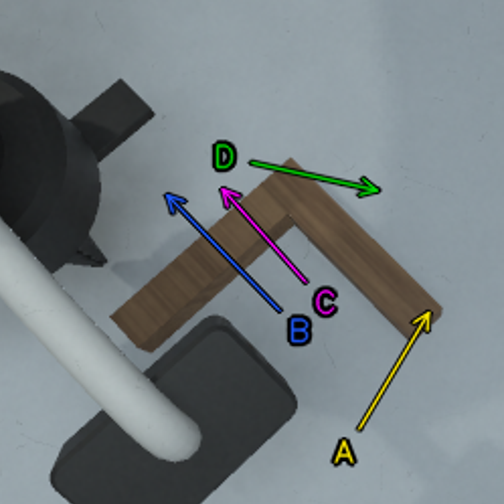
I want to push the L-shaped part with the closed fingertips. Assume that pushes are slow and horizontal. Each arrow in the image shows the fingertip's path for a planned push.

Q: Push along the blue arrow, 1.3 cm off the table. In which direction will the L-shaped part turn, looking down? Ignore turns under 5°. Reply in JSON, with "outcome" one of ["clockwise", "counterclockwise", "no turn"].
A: {"outcome": "clockwise"}
